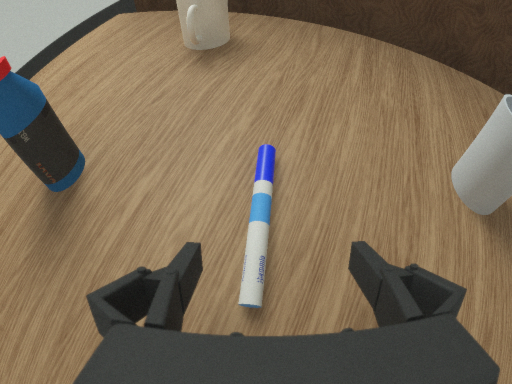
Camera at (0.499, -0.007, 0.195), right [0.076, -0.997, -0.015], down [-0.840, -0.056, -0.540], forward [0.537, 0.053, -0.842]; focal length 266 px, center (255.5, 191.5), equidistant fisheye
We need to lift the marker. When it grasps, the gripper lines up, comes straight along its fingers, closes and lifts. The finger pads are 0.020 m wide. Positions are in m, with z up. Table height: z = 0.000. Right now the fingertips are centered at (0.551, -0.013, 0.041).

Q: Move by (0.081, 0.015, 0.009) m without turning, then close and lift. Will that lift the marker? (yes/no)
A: no

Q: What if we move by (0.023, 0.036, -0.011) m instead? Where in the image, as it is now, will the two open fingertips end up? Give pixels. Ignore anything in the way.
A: (162, 226) and (292, 228)

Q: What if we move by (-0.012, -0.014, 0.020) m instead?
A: (217, 268) and (384, 263)

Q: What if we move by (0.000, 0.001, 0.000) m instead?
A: (200, 256) and (348, 255)

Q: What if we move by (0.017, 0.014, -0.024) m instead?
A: (193, 243) and (319, 243)

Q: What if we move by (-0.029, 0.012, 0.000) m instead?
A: (174, 299) and (331, 300)
